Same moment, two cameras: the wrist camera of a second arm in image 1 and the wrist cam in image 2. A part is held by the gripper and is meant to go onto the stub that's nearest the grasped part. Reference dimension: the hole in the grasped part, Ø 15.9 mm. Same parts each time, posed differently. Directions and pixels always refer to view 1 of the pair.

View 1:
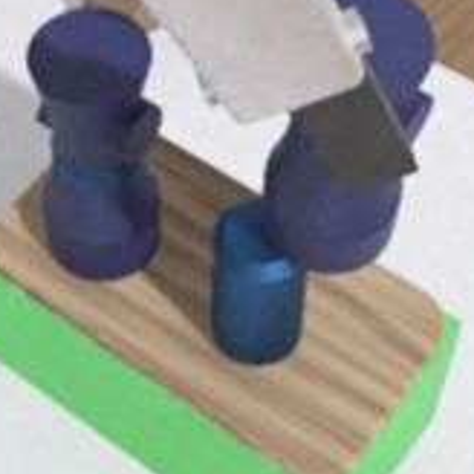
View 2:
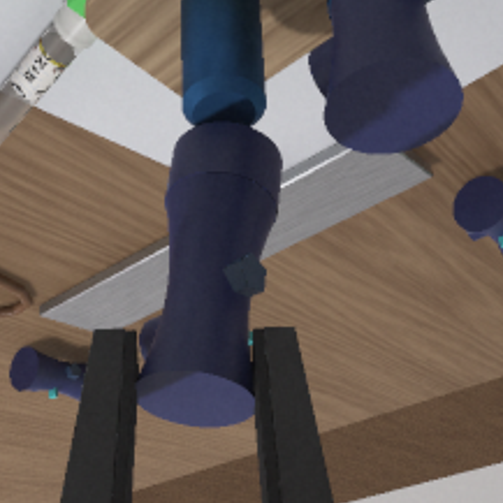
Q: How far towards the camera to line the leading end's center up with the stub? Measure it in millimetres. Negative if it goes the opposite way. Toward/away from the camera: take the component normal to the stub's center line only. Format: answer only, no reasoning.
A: 4
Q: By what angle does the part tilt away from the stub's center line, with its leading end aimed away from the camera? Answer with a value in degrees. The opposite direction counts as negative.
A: 8
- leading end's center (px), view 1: [327, 213]

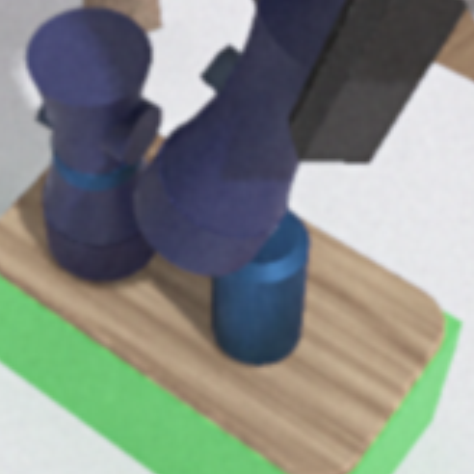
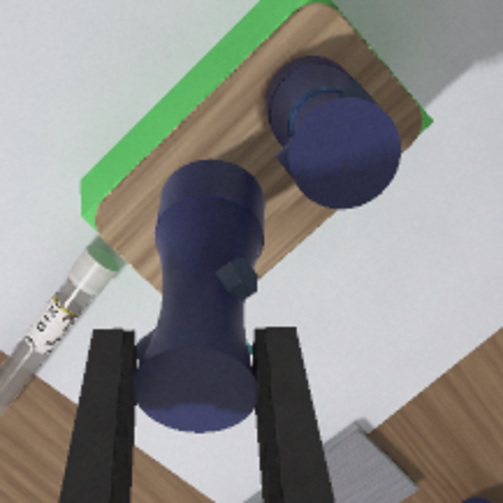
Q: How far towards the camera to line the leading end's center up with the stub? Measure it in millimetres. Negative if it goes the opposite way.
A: -2
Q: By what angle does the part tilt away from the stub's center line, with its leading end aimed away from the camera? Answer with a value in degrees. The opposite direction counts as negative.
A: 0
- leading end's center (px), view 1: [197, 216]

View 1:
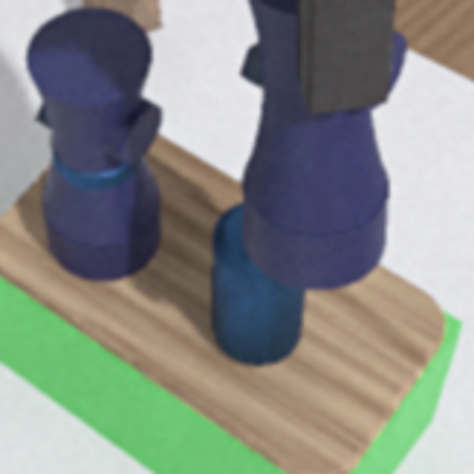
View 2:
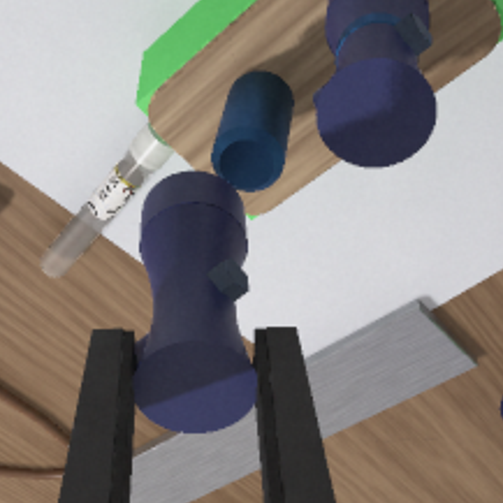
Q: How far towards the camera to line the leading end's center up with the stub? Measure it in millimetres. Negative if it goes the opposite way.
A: -7
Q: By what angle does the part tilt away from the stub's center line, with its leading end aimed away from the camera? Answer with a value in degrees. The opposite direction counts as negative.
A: -9
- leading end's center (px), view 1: [314, 236]

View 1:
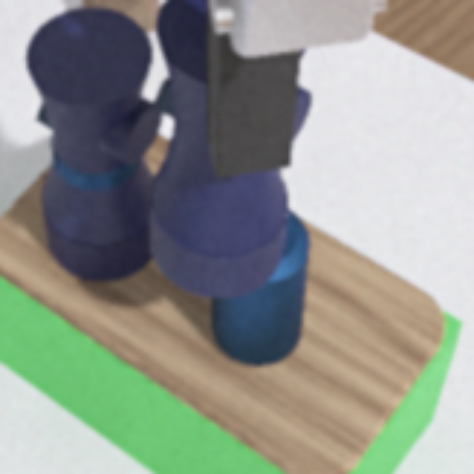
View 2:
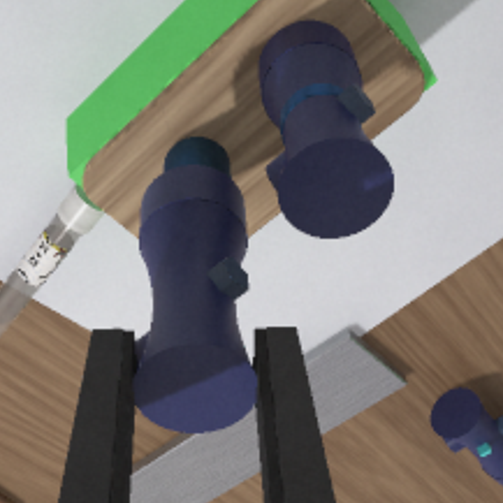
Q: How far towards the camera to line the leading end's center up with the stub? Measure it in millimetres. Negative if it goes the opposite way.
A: -3
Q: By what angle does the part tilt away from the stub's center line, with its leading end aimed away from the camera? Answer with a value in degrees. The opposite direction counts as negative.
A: 0
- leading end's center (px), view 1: [216, 240]

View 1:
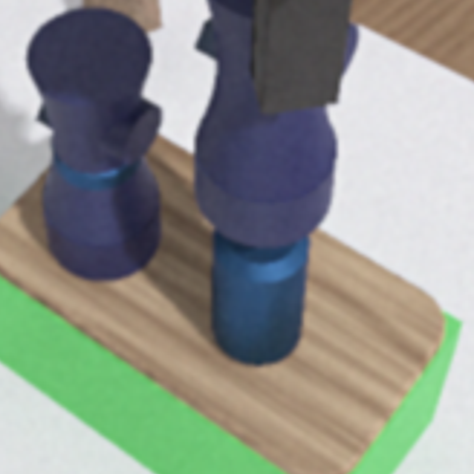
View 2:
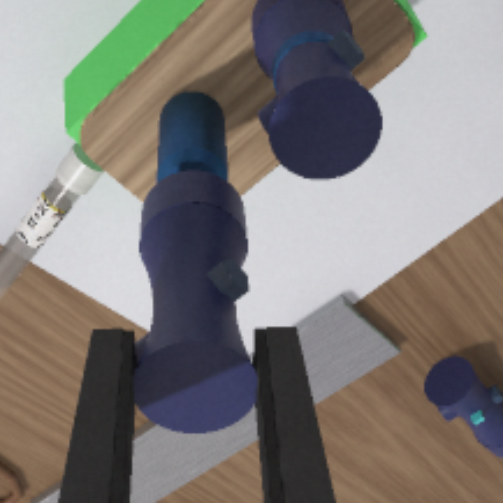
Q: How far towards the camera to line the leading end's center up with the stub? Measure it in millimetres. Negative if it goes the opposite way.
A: 0
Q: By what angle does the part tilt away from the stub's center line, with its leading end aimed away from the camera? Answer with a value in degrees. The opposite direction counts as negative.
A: 0
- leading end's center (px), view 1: [263, 189]
